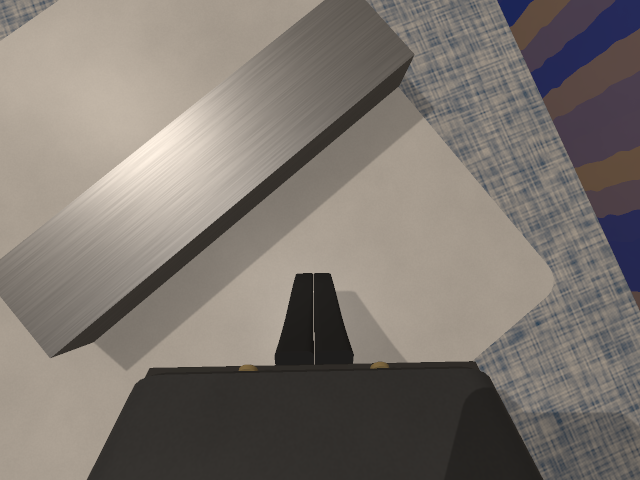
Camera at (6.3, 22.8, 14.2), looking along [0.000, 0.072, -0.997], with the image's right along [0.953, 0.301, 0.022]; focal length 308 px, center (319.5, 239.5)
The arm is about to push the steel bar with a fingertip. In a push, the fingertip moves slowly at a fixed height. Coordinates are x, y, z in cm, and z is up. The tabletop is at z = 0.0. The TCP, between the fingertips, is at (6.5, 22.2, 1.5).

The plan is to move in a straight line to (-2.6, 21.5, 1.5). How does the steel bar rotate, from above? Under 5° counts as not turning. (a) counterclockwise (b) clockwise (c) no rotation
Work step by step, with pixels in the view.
The push goes from (313, 276) to (94, 225).
In the view, it goes mostly left.
The center of mass is at (216, 168). Projected to the push's height, it's at (213, 165).
The push's line passes below the center of mass.
Pushing left, below the center of mass, turns it clockwise.
Answer: b
